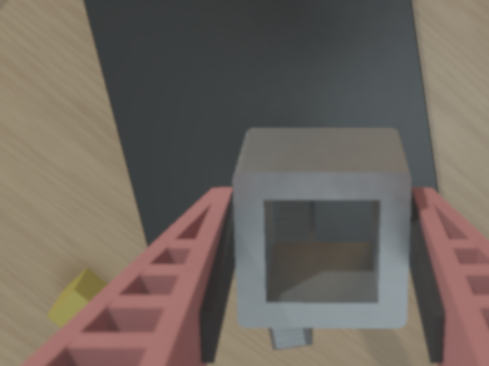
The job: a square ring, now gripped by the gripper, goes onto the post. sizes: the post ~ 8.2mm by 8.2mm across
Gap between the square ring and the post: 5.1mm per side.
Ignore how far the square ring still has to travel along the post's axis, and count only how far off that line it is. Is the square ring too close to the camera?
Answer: Yes.

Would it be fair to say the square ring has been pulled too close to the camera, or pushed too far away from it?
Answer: pulled

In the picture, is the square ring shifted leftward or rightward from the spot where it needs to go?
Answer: It's shifted rightward.

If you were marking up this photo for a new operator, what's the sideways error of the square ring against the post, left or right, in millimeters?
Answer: Right, 5.3 mm

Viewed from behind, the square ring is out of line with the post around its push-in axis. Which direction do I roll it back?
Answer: Counterclockwise
